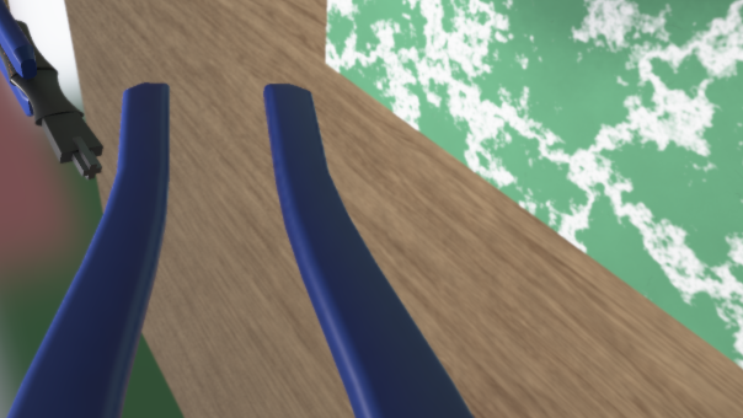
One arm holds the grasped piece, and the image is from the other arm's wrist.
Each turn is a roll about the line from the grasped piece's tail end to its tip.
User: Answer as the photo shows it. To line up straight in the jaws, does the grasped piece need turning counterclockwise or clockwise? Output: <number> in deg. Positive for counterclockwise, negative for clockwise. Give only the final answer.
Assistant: 14

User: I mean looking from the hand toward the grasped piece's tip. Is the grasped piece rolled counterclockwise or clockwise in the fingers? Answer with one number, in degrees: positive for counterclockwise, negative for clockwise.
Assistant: 14
